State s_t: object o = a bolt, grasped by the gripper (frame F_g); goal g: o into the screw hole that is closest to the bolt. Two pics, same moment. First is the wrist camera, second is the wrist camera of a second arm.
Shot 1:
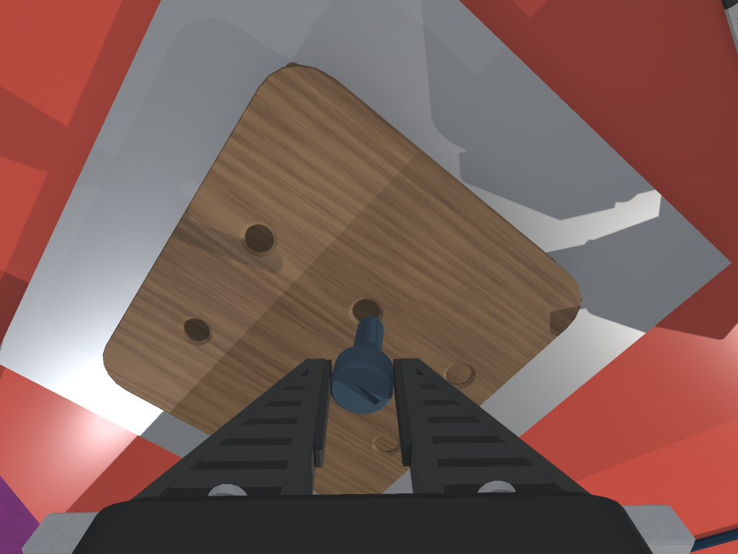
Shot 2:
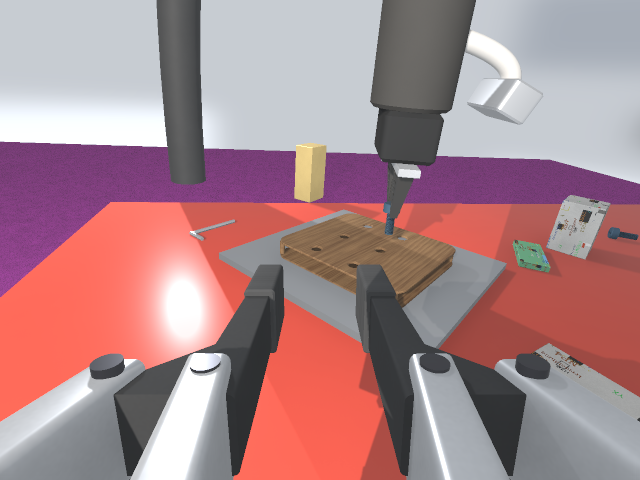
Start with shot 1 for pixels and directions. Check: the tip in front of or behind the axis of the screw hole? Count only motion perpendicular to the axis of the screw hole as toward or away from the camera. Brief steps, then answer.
Shot 1: tip at [370, 327], screw hole at [365, 312]
Shot 2: tip at [388, 233], screw hole at [380, 250]
Let g be the gap along the axis, d the offset away from shot 1's camera, and s the offset to the right in shot 1
s ≈ 1.8 mm
In shot 1 it looks 4.3 mm out along the axis: 0.48 g + 0.88 d - 0.01 s = 4.3
In shot 2 it looks 16.0 mm out along the axis: 0.91 g - 0.05 d - 0.42 s = 16.0
Solving: g = 18.1 mm, d = -5.0 mm
So: In front
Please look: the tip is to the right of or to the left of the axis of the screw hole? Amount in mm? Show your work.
Tip at [370, 327], screw hole at [365, 312]
Gap along the axis ≈ 18.1 mm
Pushed straight in, it lands at [371, 299]
Its miss has a component of 5.2 px to the right
Scale that way ≈ 2.93 px/mm
Offset = 5.2 / 2.93 = 1.8 mm
So: 1.8 mm right
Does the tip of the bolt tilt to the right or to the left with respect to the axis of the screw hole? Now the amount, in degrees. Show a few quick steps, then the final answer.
Tip at [370, 327]
20 mm back along its center line: [364, 368]
If it were straight, that would be at [369, 367]
The difference has a component of 5.5 px to the left
At about 3.93 px/mm, that's 5.5 / 3.93 = 1.4 mm
Its back end leans asin(1.4 / 20) = 4° that way, so its tip points to the right
So: 4° right
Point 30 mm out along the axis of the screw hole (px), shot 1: [363, 364]
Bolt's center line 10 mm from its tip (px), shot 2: [389, 223]
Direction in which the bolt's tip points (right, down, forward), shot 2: [-0.05, 0.94, 0.35]
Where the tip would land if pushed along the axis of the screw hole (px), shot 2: [385, 251]
